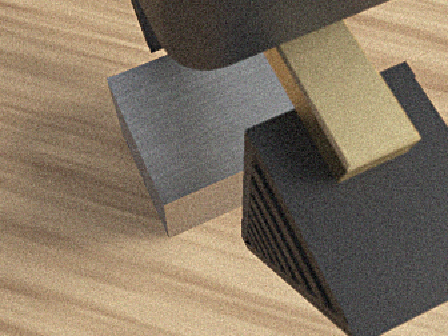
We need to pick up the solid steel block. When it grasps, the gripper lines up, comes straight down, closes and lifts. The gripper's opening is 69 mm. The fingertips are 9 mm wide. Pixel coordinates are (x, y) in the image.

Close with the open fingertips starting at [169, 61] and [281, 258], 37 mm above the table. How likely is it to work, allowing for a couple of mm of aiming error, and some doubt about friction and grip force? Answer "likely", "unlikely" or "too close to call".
too close to call
